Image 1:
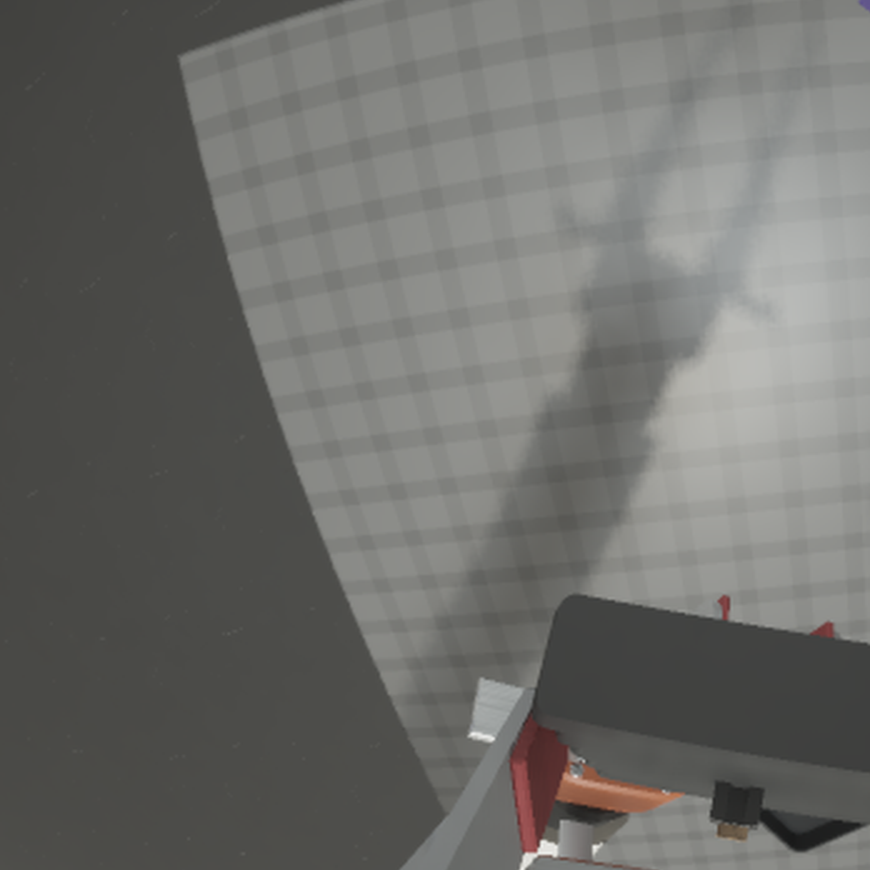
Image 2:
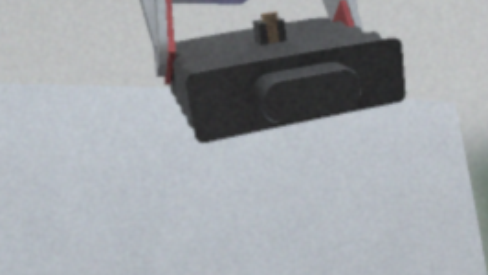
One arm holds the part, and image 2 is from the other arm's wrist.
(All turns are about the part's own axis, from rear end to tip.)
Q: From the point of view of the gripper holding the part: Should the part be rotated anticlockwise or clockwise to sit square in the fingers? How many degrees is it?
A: Anticlockwise, 11 degrees
